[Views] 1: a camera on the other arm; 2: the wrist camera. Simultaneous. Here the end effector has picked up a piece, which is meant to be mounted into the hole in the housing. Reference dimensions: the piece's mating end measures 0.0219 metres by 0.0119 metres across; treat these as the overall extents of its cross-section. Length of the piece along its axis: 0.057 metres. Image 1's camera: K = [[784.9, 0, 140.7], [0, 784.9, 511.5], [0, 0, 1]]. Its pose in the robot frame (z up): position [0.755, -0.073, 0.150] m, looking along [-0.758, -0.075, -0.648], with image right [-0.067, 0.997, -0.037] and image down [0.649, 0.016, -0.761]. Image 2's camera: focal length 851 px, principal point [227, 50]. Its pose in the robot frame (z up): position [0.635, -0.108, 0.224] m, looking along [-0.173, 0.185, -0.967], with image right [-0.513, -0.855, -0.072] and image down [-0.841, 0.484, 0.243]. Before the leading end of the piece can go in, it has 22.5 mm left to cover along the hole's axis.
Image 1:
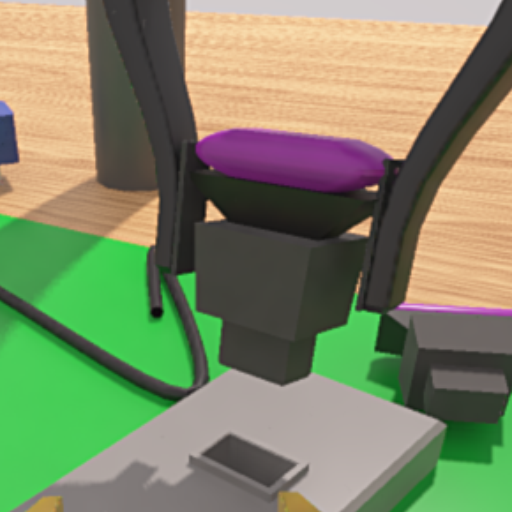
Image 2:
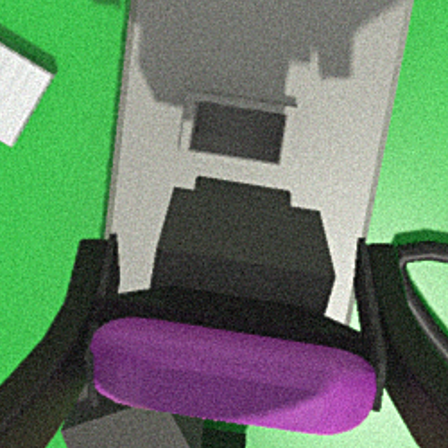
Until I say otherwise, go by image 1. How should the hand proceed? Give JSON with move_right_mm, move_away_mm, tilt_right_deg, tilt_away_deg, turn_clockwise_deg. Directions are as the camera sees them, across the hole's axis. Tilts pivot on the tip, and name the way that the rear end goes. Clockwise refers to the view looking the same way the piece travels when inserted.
{"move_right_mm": -2.4, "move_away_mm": -8.9, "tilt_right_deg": -3, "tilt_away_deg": -11, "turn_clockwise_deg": -3}
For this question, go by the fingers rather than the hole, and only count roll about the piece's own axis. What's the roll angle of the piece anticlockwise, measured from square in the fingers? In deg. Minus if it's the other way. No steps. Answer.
-9.6
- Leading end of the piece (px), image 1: [263, 370]
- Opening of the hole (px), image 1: [248, 458]
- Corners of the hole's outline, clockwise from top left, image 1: [200, 453], [229, 432], [297, 463], [268, 486]
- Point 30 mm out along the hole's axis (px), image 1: [254, 362]
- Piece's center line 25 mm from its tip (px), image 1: [275, 275]
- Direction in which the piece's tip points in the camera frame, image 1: [-0.05, 0.87, 0.50]
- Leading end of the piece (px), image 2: [239, 202]
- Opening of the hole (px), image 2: [237, 132]
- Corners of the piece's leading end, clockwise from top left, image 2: [198, 175], [288, 190], [278, 229], [191, 215]
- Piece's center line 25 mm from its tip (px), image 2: [236, 275]
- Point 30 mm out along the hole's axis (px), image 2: [229, 178]
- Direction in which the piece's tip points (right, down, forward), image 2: [0.03, -0.43, 0.90]
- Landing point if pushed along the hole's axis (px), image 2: [244, 166]
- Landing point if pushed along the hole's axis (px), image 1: [258, 440]
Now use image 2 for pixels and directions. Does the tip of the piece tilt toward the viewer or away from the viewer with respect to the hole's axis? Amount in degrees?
11.0 degrees toward
